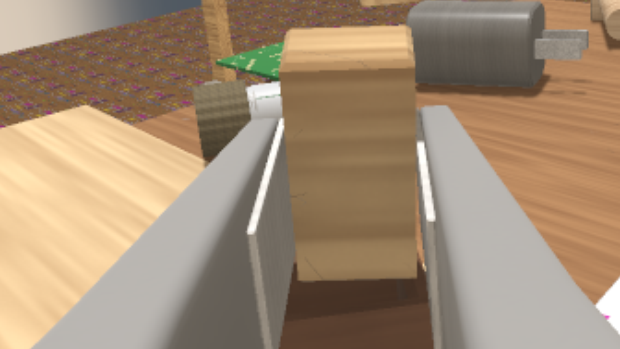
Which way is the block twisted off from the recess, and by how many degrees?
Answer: Clockwise, 7°
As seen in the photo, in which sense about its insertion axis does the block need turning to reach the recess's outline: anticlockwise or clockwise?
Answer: anticlockwise
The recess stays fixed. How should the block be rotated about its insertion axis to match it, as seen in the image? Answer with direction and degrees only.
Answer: counterclockwise 7 degrees
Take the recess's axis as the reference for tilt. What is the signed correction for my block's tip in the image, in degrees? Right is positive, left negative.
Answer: 2°
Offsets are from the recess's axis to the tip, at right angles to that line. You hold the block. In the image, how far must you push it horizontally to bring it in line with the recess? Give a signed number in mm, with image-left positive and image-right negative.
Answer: +4 mm
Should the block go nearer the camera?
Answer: No
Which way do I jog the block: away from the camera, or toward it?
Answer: away
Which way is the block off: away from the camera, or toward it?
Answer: toward
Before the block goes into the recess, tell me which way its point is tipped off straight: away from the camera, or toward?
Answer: Away
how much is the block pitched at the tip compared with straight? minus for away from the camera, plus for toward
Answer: -10°
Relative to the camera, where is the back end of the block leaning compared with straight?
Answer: Toward the camera
